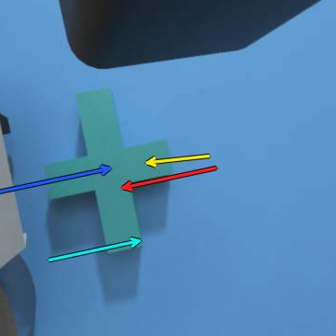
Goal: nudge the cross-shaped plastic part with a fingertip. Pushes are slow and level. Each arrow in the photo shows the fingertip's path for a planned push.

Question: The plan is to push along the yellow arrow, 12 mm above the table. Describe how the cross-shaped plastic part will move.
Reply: It slides along with almost no turn.
